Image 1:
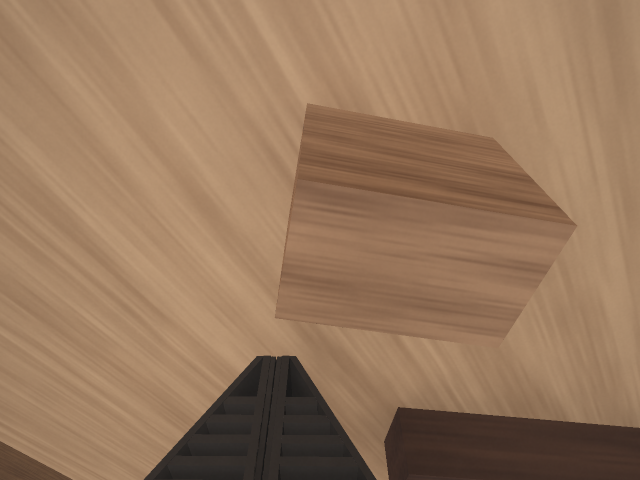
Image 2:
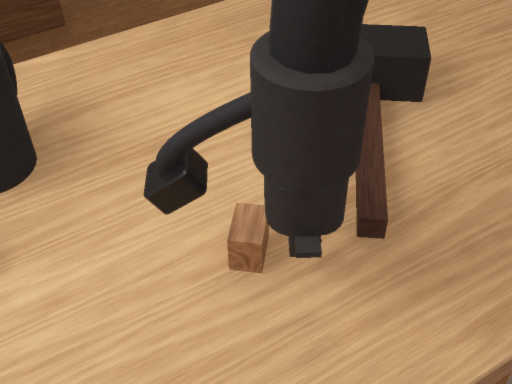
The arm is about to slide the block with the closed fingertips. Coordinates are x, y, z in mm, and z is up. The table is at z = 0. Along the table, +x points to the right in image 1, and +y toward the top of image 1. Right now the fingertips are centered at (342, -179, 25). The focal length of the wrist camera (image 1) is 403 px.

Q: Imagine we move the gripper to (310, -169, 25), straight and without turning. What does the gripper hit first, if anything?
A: Nothing

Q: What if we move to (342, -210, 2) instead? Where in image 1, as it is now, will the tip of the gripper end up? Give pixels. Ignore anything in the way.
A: (291, 377)
